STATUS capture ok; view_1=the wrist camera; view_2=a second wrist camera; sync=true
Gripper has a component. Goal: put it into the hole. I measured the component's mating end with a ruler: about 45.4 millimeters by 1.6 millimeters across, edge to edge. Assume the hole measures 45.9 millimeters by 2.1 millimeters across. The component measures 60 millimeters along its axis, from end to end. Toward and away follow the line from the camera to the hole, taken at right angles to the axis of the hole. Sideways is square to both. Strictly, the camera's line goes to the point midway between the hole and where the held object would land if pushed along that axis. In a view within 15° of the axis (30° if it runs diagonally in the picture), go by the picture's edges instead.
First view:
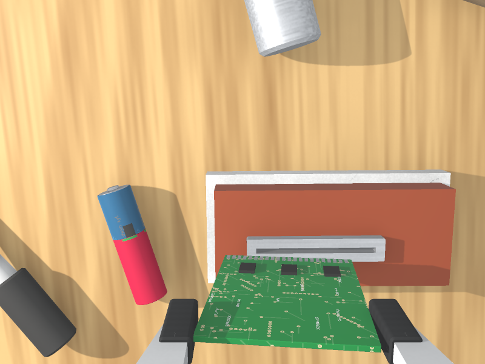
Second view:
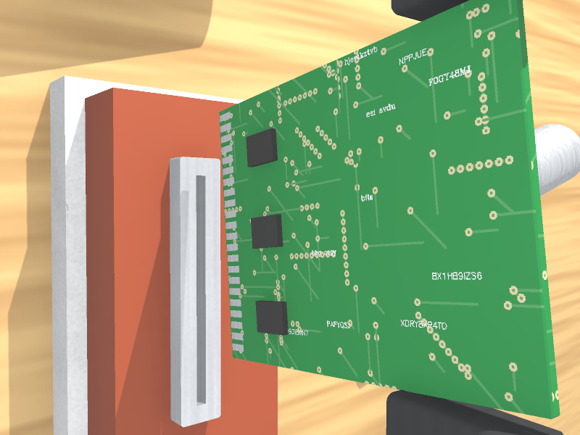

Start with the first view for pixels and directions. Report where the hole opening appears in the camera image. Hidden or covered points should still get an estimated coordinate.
(316, 250)
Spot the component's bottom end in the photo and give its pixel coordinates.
(287, 259)
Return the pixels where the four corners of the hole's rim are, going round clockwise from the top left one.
(256, 248), (376, 247), (375, 252), (256, 253)
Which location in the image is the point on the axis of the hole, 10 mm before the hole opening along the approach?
(320, 259)
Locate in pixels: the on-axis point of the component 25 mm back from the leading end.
(286, 286)
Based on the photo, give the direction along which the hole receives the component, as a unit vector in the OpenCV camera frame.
[0.00, -0.17, 0.99]
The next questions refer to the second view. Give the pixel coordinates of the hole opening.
(201, 290)
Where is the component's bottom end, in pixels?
(228, 233)
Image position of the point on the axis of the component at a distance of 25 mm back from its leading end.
(317, 222)
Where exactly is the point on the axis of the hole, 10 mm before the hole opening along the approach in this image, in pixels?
(228, 297)
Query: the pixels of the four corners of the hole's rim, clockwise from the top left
(196, 175), (205, 175), (206, 403), (196, 406)
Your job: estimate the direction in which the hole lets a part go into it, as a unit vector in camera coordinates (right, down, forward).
[-0.63, -0.02, 0.78]
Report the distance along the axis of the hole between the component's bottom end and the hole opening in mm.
9.9 mm
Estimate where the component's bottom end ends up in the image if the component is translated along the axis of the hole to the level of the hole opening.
(201, 230)
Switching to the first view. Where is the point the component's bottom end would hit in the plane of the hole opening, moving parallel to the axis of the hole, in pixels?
(284, 250)
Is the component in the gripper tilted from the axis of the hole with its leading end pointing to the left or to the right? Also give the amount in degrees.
Right, 6.3°
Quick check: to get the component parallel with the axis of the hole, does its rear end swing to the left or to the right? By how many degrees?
Right, 6.3°
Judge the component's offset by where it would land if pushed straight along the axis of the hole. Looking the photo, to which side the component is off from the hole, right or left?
Left
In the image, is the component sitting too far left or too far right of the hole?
Left
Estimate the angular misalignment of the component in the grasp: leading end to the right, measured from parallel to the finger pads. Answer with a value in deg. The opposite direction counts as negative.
6.4
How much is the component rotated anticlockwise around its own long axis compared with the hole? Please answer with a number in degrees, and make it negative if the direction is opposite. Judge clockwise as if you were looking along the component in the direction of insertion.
-0.5
